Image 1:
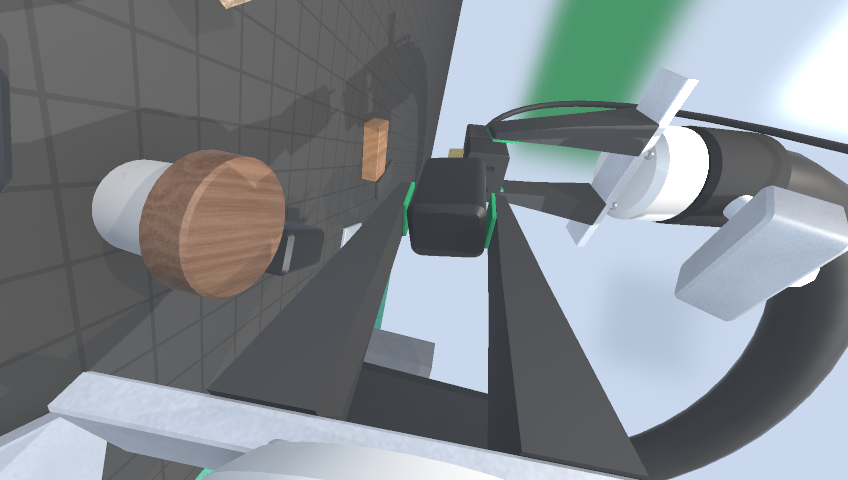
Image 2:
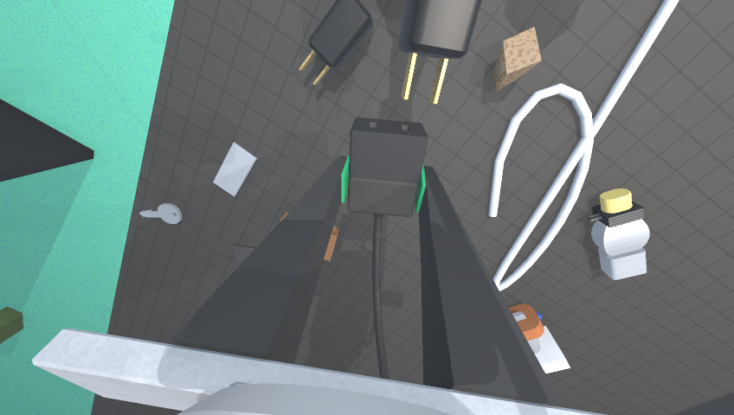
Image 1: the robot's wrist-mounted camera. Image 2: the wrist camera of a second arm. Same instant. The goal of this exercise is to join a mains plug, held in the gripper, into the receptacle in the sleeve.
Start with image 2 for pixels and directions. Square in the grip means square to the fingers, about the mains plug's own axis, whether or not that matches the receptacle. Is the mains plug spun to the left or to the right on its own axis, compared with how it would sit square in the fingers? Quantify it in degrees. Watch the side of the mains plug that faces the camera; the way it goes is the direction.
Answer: 8° right
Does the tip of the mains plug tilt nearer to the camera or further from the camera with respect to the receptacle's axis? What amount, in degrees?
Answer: 4° nearer
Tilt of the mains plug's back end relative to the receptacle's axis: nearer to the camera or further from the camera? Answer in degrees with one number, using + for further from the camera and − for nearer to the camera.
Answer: 4
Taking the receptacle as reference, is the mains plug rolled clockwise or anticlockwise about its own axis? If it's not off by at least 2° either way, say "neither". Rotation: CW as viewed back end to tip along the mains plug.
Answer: Anticlockwise
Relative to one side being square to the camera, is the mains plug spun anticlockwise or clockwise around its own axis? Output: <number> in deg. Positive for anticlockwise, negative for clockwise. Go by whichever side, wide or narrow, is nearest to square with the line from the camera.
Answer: 17
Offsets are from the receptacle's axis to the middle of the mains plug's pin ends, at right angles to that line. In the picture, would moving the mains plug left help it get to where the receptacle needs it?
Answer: Yes
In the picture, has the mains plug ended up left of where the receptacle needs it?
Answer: No
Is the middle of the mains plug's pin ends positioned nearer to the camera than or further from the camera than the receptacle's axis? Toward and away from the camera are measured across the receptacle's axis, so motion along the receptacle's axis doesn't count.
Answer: Further
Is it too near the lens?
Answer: No
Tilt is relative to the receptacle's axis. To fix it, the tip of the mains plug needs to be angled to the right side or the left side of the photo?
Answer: It needs to be angled to the right side.
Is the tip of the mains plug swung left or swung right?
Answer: It's swung left.
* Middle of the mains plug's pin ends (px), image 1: (456, 162)
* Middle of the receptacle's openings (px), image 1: (483, 179)
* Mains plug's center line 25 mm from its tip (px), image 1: (452, 189)
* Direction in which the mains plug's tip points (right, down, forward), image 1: [0.15, -0.63, 0.76]
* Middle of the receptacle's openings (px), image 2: (389, 126)
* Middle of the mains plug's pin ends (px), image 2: (418, 101)
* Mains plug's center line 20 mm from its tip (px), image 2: (430, 46)
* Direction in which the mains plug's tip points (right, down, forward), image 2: [-0.14, 0.86, 0.48]
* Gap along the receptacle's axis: 7 mm
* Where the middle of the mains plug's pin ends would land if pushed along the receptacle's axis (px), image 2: (415, 119)
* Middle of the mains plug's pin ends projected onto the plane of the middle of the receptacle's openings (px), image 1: (456, 155)
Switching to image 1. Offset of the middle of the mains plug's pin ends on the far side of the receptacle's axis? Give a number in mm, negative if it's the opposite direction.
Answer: -15
